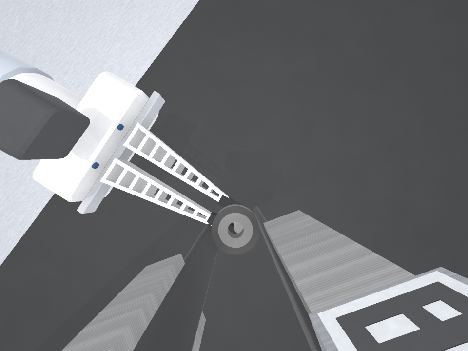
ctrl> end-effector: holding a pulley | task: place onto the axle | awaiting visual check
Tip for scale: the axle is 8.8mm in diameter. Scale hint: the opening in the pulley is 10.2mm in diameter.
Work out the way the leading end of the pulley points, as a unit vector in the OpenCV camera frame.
[0.01, 0.05, 1.00]
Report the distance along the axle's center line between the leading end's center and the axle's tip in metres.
Hard to tell from nearly end-on: probably 0.0000 to 0.0130 m. A look from the side would settle it.
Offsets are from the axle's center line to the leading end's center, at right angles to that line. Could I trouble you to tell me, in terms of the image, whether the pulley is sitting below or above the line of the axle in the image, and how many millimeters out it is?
Above, 1.1 mm
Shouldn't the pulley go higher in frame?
No
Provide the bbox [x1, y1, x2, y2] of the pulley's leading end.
[213, 204, 257, 248]
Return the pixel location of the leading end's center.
x=235, y=226
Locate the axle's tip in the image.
x=240, y=227
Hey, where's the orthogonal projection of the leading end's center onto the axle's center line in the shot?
x=240, y=228
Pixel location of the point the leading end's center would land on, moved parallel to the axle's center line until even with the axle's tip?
x=235, y=226
